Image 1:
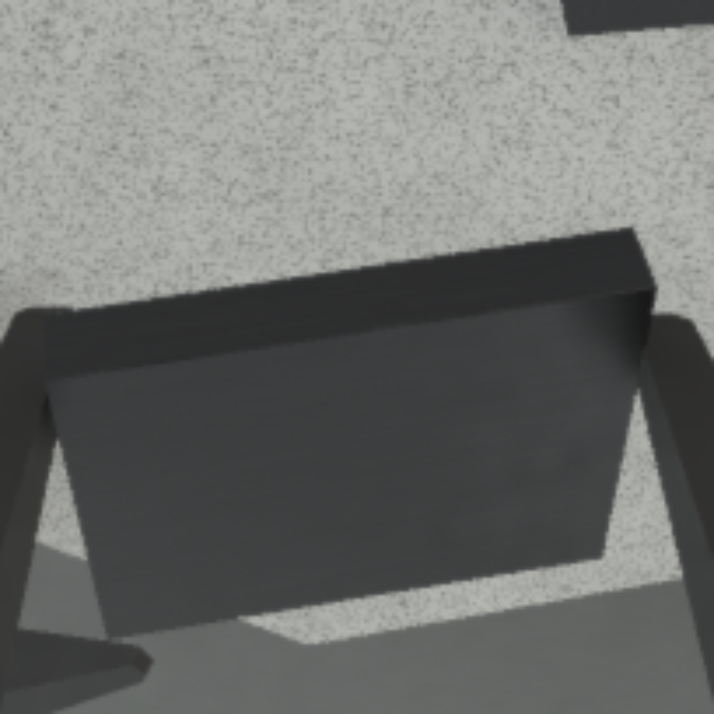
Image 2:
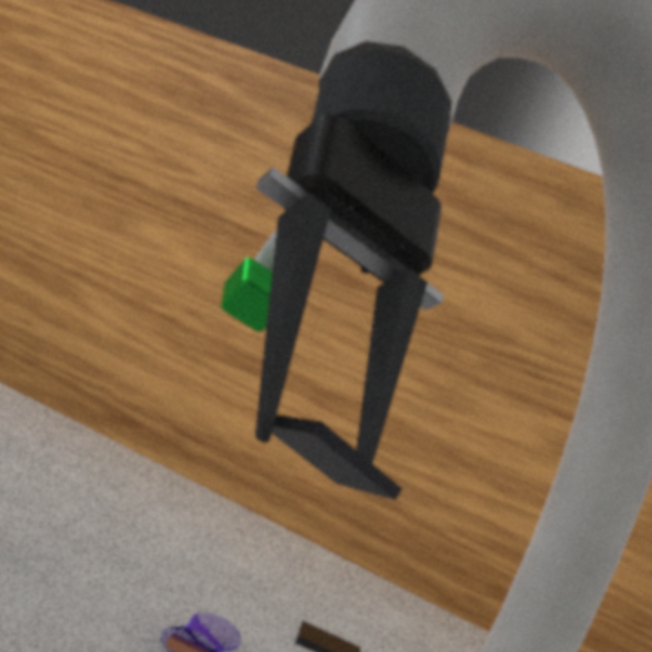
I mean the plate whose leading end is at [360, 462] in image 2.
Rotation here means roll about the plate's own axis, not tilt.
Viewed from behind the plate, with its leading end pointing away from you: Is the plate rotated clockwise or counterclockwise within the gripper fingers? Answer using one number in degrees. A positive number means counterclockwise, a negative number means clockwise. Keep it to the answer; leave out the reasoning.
10

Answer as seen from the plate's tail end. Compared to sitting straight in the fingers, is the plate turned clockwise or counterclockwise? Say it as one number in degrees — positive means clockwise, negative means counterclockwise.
-10

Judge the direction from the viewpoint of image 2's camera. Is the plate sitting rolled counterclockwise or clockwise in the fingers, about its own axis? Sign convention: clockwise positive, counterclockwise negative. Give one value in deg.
10
